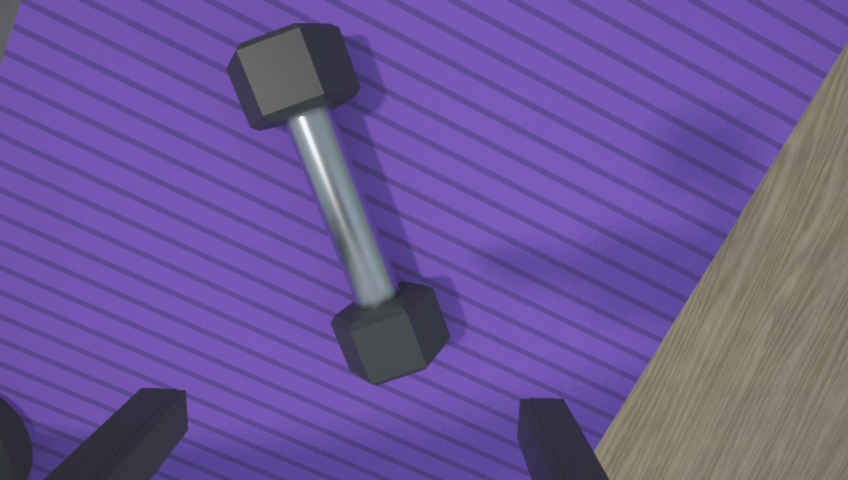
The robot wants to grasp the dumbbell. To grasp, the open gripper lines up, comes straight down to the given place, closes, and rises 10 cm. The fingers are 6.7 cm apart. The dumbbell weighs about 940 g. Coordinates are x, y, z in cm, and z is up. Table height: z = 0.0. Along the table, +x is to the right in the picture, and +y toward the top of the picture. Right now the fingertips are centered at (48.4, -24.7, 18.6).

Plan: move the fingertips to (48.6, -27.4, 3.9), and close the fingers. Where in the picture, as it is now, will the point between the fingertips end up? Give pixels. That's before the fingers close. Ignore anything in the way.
(393, 304)

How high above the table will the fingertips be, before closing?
3.9 cm

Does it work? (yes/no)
no

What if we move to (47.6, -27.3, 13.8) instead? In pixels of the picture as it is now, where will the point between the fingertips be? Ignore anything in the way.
(345, 406)

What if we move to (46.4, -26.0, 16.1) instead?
(287, 406)

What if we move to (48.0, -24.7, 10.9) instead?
(366, 297)
